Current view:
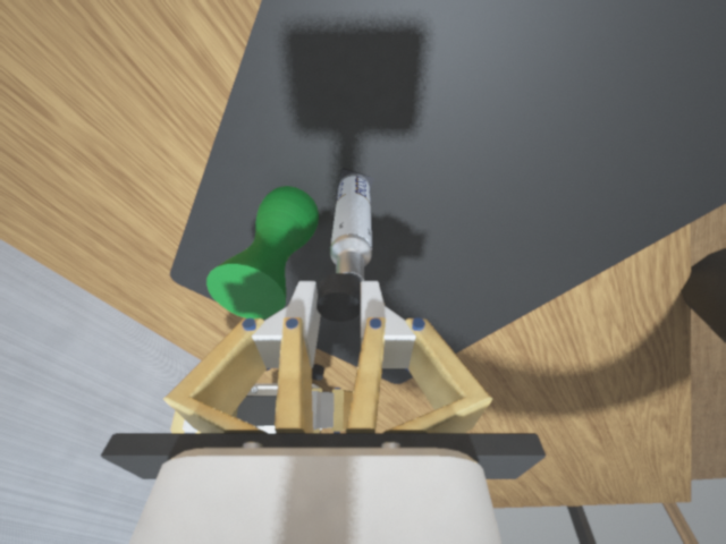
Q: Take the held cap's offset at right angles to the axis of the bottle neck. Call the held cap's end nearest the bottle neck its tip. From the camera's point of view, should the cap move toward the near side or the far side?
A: Toward the far side.
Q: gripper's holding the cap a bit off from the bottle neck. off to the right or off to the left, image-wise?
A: to the left
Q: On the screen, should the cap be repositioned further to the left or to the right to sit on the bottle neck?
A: It should be repositioned further to the right.
